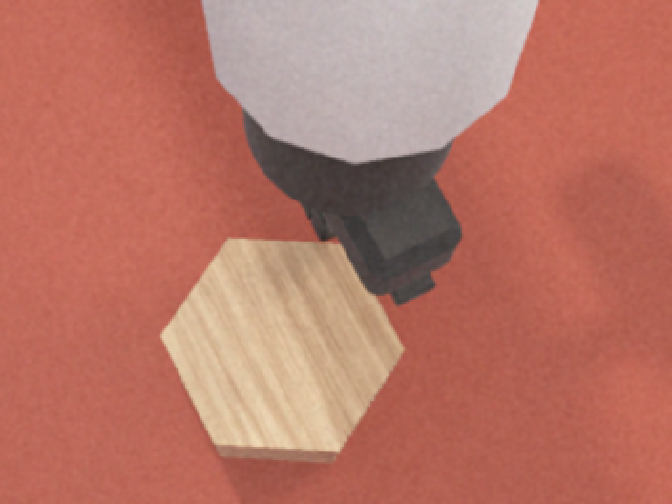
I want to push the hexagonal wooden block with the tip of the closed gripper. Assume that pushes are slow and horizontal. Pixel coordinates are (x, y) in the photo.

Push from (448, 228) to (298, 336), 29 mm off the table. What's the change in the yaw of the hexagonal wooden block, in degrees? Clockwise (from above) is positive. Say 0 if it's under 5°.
0
